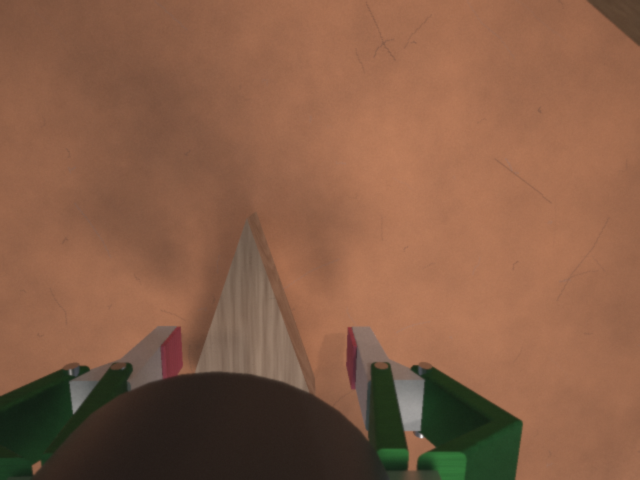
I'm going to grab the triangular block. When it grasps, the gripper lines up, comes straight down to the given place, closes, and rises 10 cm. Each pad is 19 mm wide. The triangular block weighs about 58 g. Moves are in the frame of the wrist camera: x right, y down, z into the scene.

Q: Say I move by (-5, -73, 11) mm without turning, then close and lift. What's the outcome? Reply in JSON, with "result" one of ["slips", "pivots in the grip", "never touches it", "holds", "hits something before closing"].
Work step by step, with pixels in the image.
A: Open fingertips: (181, 185) and (334, 189)
Their height above the table: 15 mm
Way in: clear.
Between the pads: nothing. They close 4 mm to the side of it.
Answer: {"result": "never touches it"}

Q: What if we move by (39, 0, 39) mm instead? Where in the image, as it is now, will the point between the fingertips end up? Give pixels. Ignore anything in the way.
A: (345, 325)

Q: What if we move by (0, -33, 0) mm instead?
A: (265, 272)
